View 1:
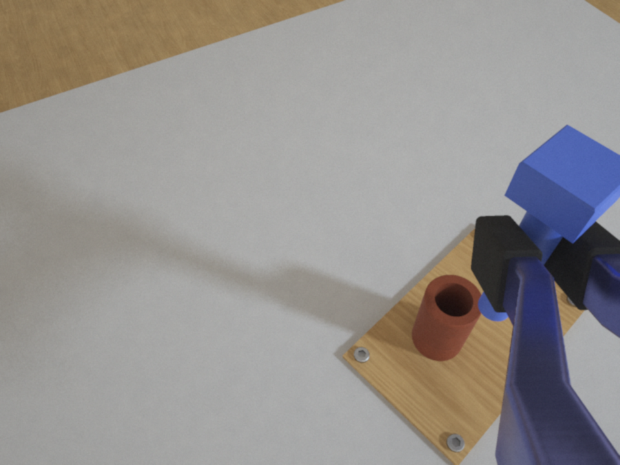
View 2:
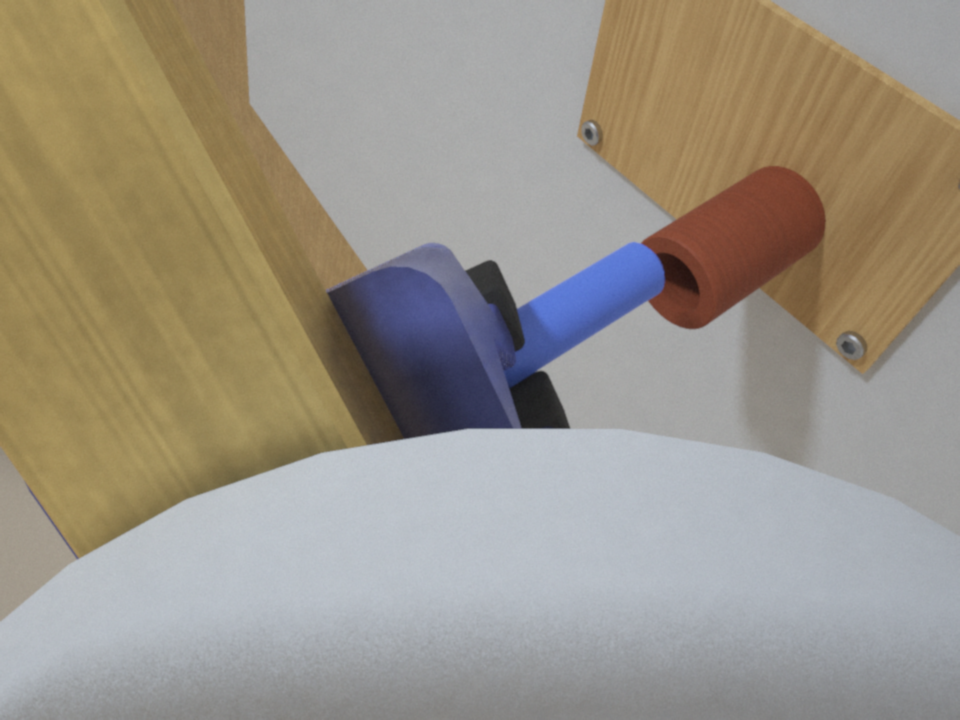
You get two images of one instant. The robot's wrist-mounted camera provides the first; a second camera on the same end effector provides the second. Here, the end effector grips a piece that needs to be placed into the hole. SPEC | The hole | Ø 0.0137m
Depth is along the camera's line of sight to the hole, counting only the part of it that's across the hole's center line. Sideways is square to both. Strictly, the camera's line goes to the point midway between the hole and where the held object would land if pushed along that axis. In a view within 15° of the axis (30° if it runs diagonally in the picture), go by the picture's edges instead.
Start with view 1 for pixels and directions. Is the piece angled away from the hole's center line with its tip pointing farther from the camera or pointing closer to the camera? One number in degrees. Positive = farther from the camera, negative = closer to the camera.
-1
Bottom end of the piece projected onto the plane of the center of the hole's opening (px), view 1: (484, 323)
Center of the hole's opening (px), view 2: (672, 283)
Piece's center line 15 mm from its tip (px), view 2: (584, 304)
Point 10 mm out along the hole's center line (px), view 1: (459, 286)
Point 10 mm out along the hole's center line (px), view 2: (637, 307)
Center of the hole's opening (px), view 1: (453, 299)
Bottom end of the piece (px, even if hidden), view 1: (493, 308)
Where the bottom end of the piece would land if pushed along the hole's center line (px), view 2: (691, 238)
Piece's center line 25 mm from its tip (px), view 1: (517, 269)
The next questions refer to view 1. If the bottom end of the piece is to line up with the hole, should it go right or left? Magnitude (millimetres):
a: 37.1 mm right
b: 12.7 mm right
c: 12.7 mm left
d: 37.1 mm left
c
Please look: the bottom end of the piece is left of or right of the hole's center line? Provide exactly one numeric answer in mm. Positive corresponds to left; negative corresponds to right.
-12.7
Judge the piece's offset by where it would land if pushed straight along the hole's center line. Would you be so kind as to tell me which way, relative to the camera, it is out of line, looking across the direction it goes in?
Toward the camera
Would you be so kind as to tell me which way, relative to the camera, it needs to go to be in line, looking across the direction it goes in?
Away from the camera
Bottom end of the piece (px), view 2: (646, 266)
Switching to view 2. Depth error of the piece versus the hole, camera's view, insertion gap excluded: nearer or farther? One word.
nearer
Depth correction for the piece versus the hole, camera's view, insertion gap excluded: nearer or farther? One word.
farther
